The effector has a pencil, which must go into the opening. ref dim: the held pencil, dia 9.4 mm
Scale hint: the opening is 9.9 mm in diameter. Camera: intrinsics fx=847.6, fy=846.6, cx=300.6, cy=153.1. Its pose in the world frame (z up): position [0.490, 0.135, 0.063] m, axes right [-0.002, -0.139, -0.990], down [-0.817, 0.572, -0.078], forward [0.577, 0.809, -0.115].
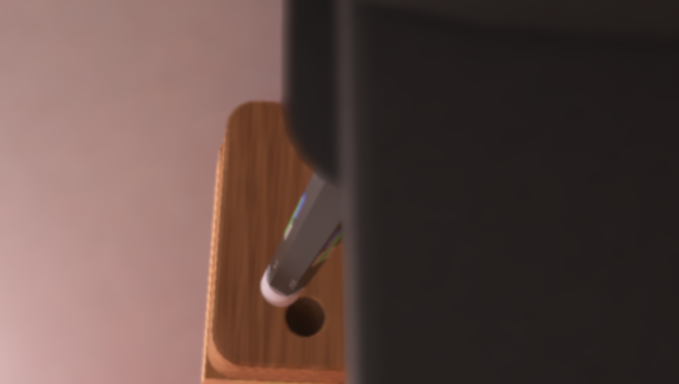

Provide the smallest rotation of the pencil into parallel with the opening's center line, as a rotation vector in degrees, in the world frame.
[0, 0, 0]

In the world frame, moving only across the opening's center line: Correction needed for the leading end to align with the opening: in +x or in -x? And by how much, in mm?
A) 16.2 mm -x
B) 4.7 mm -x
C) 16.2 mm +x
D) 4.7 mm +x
B

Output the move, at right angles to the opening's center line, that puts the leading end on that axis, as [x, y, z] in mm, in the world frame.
[-4.7, 1.3, -7.7]

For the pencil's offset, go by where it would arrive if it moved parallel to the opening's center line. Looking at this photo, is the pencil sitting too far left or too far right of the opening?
It's sitting too far left.

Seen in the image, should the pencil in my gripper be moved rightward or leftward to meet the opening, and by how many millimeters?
Rightward, 7.5 mm

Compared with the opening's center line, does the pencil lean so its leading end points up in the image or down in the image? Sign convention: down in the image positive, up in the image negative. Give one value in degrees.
0

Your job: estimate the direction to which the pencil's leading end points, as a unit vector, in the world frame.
[0.27, 0.96, 0.00]

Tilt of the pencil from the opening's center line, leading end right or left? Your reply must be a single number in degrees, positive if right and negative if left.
0

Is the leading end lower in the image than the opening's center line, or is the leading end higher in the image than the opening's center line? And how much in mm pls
Higher, 5.1 mm

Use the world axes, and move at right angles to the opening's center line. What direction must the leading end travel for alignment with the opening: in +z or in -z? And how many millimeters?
-z, 7.7 mm
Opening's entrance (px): [305, 316]
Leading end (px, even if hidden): [280, 287]
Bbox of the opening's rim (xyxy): [285, 296, 325, 336]
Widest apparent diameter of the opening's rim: 40 px
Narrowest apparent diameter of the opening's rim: 39 px
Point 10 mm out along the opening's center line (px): [311, 310]

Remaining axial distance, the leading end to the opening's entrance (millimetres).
Hard to tell when looking along the axis: probably 0 to 14 mm. A side view would help.
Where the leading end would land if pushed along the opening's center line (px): [275, 295]
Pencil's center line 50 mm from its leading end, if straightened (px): [311, 237]
